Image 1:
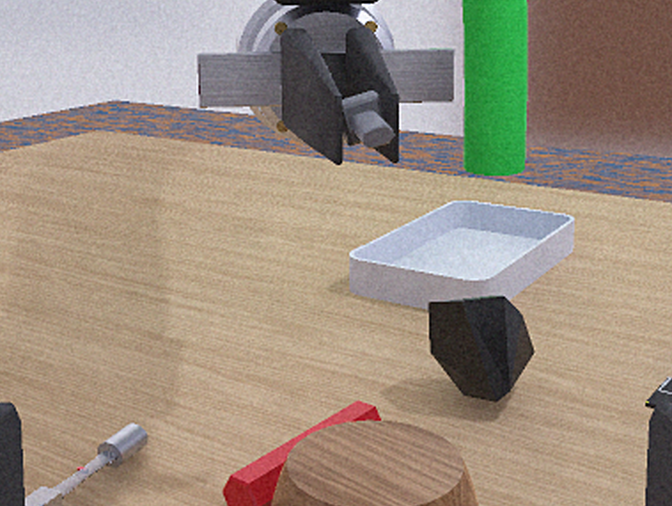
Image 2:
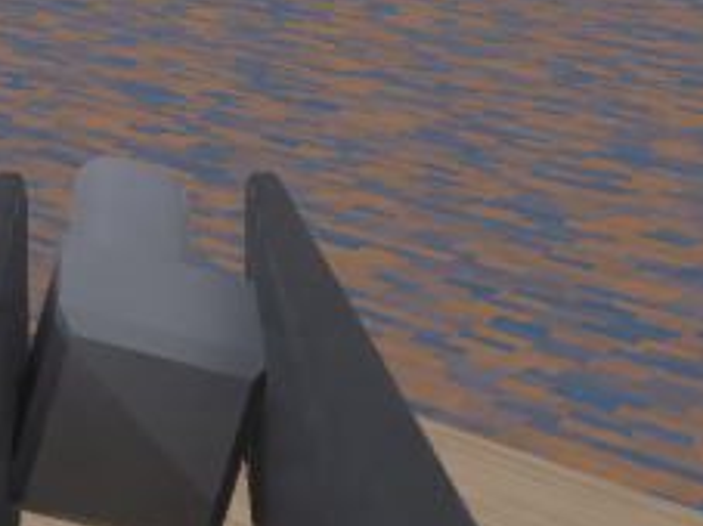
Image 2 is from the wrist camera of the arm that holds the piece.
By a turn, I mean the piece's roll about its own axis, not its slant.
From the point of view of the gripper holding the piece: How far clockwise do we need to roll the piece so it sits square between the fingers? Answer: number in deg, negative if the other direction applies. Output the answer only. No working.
-16

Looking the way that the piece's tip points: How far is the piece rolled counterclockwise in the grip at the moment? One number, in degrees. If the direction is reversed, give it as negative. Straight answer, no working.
-16

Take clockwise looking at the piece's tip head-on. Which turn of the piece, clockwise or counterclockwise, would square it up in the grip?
Clockwise

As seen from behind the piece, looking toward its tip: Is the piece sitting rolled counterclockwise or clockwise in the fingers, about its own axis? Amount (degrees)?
Clockwise, 16 degrees
